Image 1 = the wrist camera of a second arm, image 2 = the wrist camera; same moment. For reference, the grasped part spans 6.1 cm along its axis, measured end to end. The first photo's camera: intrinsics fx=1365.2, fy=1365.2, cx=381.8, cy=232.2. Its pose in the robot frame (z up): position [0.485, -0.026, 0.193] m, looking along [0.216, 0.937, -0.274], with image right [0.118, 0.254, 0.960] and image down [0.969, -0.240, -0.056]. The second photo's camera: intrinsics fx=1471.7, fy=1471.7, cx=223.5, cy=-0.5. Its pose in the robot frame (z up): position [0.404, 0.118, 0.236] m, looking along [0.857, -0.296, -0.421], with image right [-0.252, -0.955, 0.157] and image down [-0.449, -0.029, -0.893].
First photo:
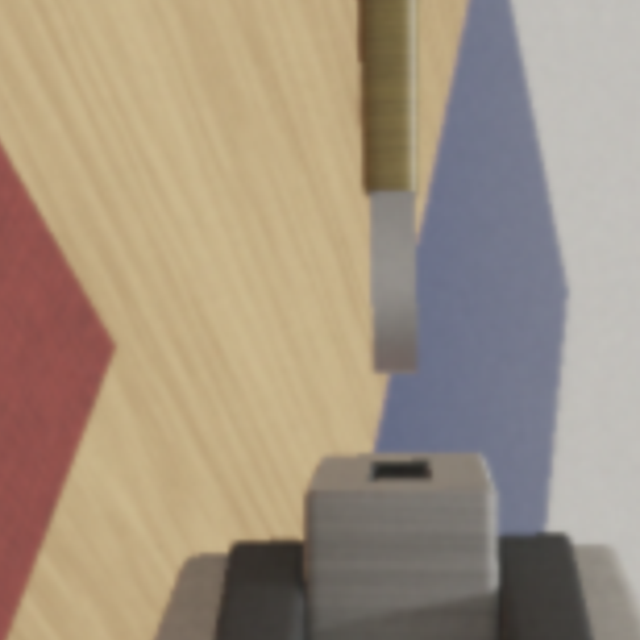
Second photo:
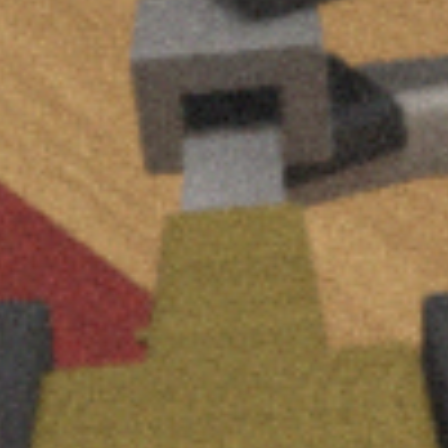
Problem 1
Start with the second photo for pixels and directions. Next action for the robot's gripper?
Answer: It's lined up and straight, so slide it straight in.
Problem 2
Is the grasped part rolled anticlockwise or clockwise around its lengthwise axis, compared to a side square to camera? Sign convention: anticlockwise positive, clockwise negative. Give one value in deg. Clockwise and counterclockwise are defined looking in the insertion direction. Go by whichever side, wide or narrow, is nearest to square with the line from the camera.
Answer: 4.5
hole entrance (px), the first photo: (400,470)
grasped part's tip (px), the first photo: (395,369)
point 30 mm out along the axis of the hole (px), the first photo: (393,93)
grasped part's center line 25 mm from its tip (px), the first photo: (389,57)
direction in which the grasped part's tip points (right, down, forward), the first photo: [0.02, 1.00, -0.02]
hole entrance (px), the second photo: (232,110)
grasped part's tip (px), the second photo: (232,150)
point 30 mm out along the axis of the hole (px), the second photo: (236,278)
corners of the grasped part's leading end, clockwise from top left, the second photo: (186,139), (275,131), (278,161), (190,169)
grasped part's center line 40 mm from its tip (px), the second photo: (238,423)
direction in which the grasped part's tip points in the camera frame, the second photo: [-0.01, -0.40, 0.92]
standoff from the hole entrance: 8.0 mm
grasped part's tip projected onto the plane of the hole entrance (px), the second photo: (232,112)
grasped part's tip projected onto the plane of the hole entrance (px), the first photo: (397,470)
